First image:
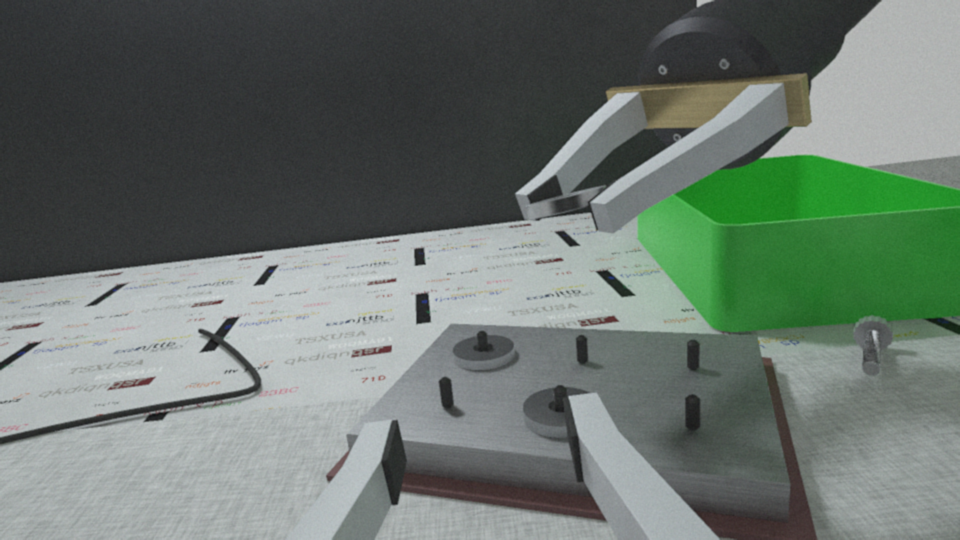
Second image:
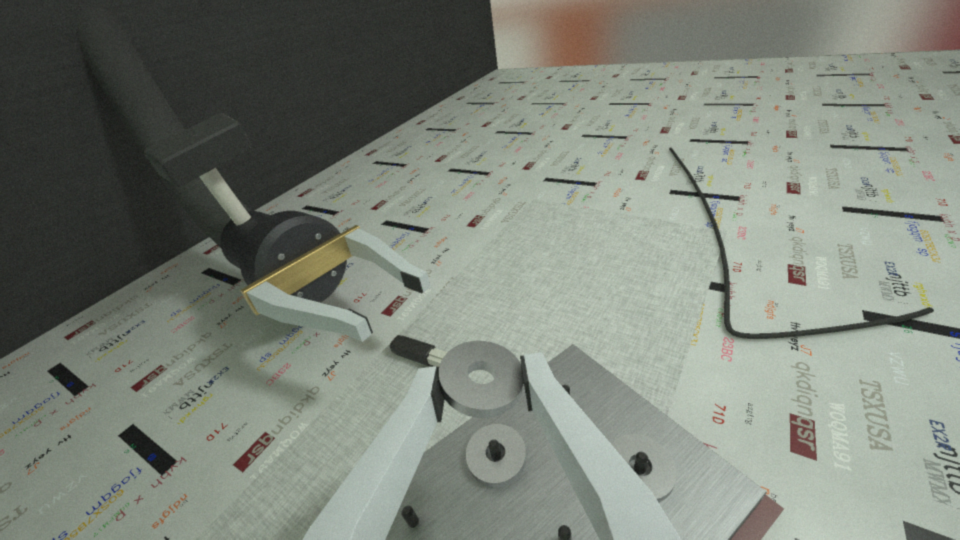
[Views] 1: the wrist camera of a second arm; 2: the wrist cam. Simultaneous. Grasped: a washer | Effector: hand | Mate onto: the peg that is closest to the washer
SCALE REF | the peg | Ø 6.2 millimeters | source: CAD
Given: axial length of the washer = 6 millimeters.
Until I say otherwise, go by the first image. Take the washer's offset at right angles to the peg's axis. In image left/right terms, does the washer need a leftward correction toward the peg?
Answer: Yes
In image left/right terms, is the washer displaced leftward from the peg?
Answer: No
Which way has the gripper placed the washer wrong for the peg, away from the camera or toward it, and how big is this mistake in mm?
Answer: Away from the camera, 13.4 mm.
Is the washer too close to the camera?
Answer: No.
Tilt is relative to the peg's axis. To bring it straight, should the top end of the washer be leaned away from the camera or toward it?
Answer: Lean it 8.8 degrees toward the camera.
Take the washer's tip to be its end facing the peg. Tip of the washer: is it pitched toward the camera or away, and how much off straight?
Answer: Toward, 8.8°
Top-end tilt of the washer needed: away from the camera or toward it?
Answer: The top end needs tilting 8.8° toward the camera.
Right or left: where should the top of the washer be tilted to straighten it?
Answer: right
